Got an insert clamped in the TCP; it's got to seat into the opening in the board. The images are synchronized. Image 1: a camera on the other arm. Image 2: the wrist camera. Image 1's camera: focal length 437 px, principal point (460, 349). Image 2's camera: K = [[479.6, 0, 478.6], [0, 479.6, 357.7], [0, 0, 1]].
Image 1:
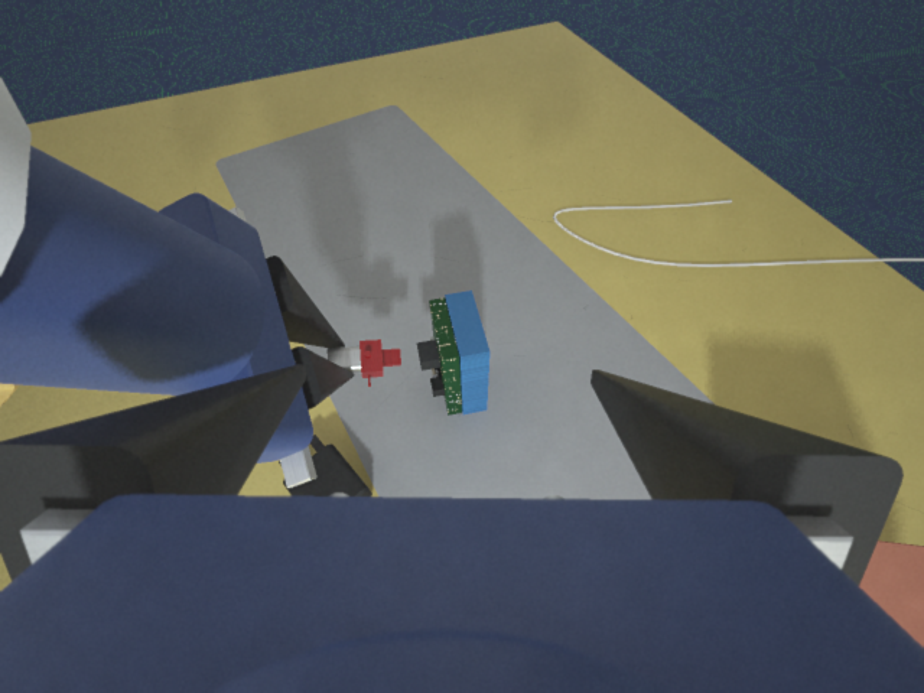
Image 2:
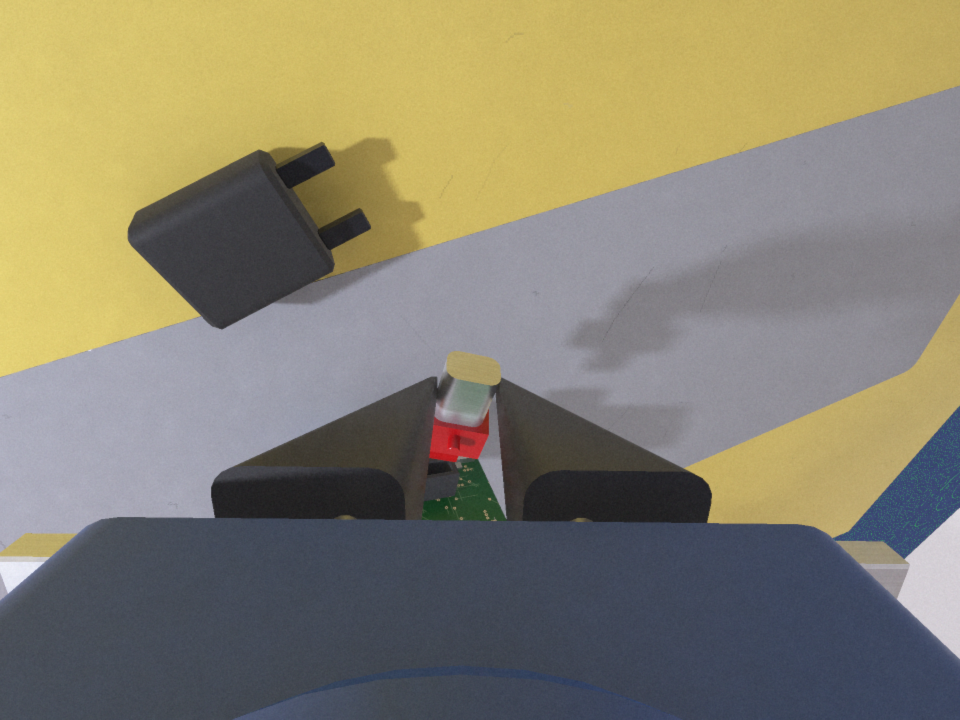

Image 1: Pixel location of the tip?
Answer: (400, 357)

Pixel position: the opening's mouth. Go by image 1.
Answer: (419, 356)

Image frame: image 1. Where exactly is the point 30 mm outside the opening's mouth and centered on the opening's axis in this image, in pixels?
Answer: (373, 365)

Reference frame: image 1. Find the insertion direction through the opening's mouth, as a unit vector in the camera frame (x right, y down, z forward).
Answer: [0.98, -0.18, 0.09]

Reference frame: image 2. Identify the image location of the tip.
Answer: (442, 454)

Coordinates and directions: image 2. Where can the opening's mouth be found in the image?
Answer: (436, 466)

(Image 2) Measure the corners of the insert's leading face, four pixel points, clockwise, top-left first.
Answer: (429, 447), (455, 451), (455, 462), (428, 457)

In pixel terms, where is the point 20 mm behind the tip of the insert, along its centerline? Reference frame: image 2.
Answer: (455, 419)

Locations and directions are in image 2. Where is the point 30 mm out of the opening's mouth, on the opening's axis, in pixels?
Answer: (447, 407)

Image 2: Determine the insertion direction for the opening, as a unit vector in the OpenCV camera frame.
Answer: [-0.18, 0.81, 0.56]

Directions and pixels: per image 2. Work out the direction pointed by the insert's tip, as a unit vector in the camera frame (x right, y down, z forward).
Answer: [-0.26, 0.71, 0.65]

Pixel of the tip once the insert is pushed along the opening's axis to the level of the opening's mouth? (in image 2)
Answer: (437, 476)

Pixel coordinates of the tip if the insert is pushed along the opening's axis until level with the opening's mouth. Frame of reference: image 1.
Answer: (418, 353)

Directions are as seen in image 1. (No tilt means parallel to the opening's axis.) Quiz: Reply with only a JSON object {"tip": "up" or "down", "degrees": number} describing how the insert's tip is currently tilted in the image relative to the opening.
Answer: {"tip": "down", "degrees": 7}

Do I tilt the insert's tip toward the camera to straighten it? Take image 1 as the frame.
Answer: Yes.

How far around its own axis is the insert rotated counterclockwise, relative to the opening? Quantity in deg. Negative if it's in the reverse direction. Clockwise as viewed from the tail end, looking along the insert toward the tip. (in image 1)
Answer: -19

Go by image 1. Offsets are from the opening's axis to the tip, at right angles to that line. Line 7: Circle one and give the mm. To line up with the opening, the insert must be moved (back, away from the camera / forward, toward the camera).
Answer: Back, away from the camera, 4.2 mm

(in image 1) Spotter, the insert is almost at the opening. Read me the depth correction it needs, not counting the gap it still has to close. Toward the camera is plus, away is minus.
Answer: -4.2 mm

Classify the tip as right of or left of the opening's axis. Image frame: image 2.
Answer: right

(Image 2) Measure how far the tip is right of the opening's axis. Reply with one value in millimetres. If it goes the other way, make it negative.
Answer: +1.3
